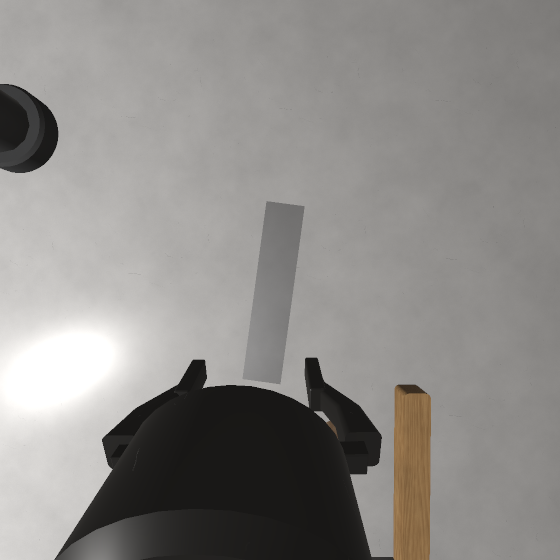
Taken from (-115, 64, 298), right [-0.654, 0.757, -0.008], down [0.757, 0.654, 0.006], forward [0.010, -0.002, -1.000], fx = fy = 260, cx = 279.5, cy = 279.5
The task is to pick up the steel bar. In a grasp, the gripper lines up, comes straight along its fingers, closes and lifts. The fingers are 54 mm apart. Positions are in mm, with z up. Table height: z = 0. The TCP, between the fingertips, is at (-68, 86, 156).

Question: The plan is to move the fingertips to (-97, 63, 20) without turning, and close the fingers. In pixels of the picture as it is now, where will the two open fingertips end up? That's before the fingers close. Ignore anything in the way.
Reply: (245, 290) and (296, 289)

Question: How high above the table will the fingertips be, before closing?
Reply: 20 mm

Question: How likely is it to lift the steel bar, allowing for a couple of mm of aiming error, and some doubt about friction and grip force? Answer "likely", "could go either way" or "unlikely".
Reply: could go either way
